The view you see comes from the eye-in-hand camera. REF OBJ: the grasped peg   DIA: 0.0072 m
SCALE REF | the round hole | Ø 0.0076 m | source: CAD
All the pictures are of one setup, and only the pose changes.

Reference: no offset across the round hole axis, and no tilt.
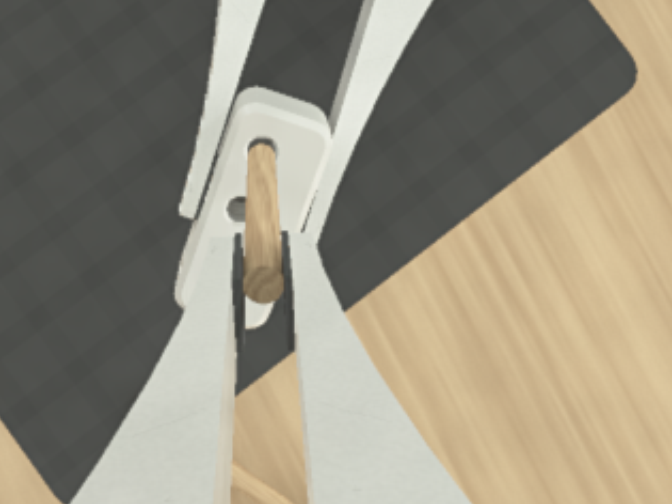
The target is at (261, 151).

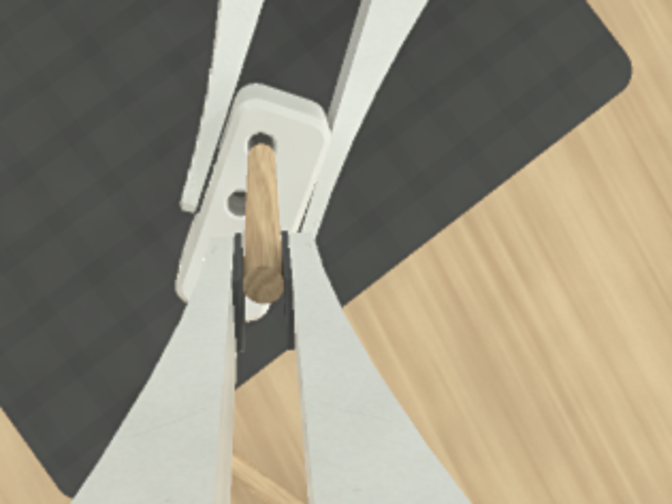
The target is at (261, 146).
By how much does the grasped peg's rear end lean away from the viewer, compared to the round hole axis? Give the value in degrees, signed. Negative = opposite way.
0.1
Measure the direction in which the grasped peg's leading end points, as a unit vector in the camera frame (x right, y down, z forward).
[-0.02, -0.24, 0.97]

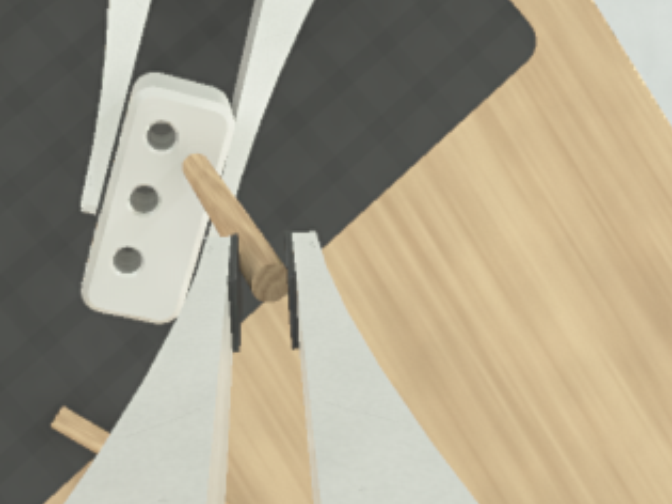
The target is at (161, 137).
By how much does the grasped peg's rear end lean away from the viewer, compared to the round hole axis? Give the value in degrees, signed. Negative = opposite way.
-0.7
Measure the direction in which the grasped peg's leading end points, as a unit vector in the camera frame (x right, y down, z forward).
[-0.27, -0.21, 0.94]

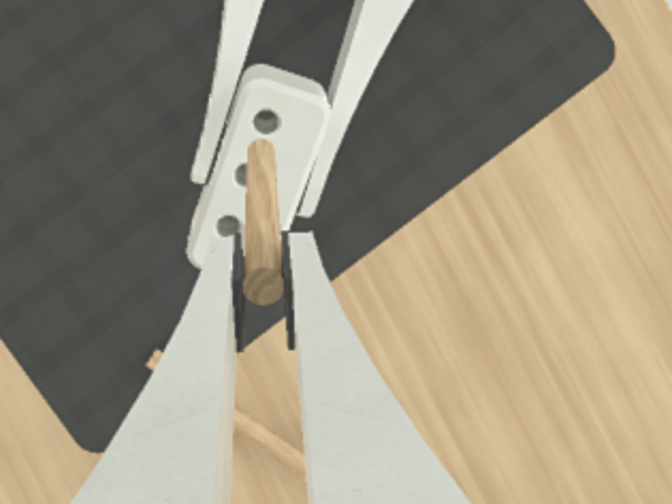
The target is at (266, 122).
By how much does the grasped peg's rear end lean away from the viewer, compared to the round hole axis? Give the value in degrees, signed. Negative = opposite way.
0.0
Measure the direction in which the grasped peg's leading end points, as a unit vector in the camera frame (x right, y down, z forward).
[-0.02, -0.27, 0.96]

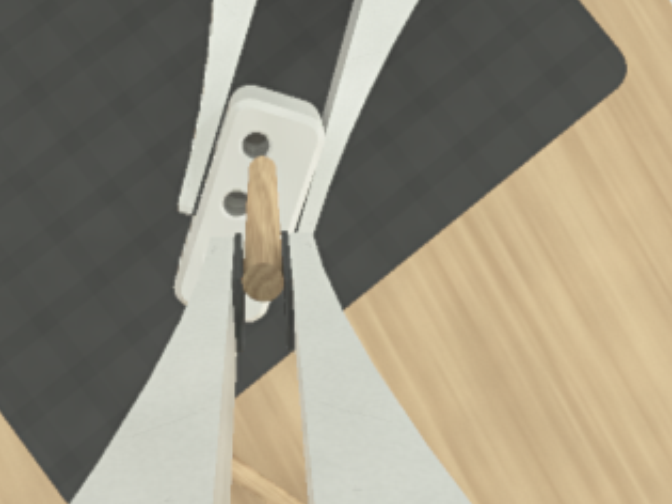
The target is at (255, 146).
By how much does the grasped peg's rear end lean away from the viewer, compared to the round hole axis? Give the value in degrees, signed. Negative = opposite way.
-1.4
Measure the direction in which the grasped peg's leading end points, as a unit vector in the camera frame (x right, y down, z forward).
[-0.02, -0.20, 0.98]

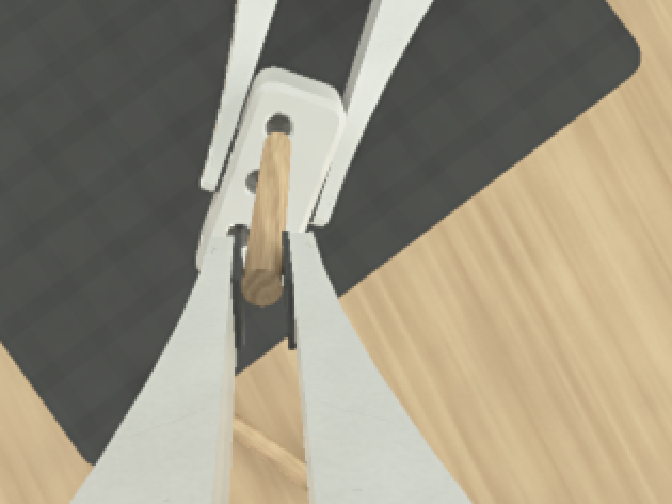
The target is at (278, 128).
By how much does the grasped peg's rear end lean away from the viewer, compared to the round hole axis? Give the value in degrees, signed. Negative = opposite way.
2.2
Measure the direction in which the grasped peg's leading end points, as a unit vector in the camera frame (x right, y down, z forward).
[0.04, -0.30, 0.95]

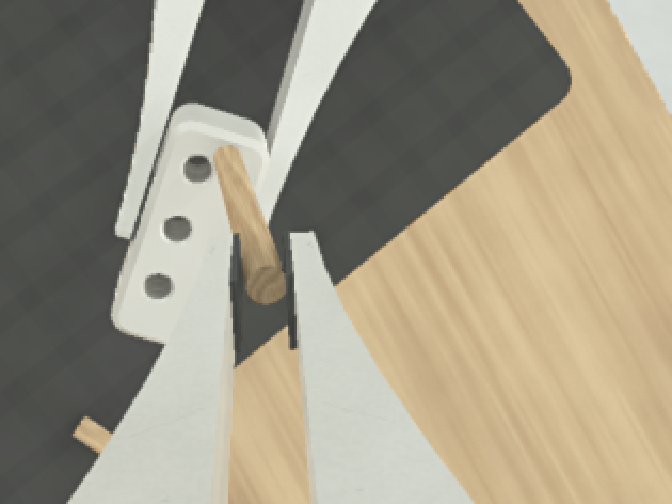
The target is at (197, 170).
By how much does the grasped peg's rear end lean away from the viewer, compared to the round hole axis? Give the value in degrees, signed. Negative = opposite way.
0.1
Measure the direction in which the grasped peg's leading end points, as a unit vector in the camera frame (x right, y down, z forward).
[-0.15, -0.24, 0.96]

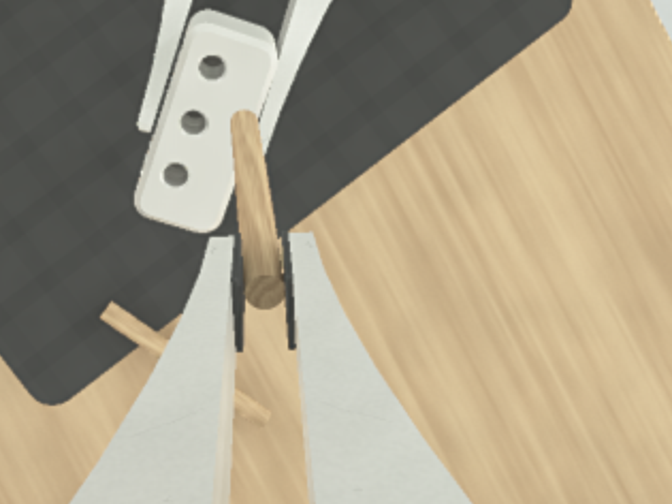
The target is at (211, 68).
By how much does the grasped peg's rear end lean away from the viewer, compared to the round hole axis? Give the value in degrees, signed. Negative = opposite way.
4.8
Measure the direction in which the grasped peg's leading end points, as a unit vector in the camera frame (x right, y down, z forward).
[-0.08, -0.39, 0.92]
